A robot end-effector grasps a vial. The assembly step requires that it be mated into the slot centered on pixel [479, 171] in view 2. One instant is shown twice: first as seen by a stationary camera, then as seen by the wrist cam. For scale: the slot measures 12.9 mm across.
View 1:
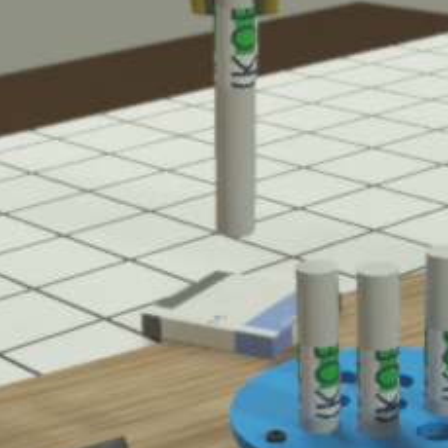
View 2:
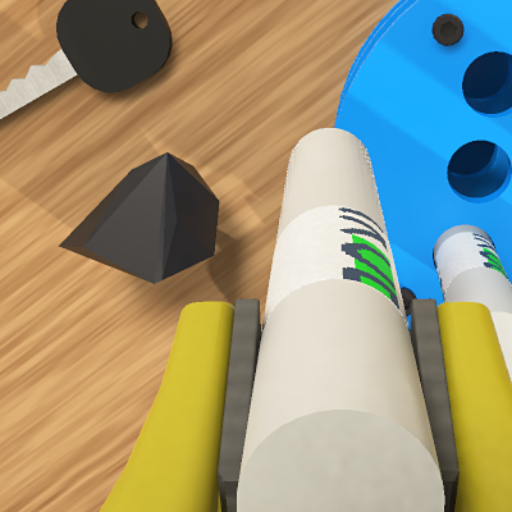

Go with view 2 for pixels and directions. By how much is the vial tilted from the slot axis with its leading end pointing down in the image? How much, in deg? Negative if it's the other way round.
-0.7
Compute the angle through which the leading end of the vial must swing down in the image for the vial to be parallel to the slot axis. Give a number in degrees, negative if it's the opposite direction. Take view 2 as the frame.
0.7
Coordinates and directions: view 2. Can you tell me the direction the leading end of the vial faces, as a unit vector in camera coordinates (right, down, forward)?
[0.00, -0.28, 0.96]
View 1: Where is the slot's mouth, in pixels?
(329, 400)
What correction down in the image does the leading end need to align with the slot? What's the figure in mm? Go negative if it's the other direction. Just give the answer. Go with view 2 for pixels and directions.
11
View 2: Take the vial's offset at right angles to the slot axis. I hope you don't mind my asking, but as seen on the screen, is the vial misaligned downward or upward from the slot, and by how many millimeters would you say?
Upward, 11 mm
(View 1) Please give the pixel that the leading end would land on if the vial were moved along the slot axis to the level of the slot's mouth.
(241, 386)
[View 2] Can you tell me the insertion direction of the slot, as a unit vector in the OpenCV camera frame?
[0.04, -0.27, 0.96]
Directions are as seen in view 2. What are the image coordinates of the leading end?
(329, 167)
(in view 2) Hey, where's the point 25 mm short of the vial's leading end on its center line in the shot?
(331, 212)
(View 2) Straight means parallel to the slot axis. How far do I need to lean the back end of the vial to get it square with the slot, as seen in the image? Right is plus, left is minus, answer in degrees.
-2.3°
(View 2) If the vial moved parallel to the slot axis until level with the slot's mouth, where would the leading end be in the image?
(338, 114)
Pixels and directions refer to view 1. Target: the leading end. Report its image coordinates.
(235, 231)
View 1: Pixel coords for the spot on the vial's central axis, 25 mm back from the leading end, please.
(235, 151)
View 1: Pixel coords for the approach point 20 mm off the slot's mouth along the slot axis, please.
(328, 340)
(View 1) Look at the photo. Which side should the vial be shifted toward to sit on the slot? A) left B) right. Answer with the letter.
B
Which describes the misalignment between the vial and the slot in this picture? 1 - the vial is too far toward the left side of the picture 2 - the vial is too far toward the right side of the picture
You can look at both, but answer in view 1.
1
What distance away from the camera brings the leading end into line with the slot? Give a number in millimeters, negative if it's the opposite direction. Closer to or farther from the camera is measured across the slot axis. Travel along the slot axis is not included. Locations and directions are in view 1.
-13
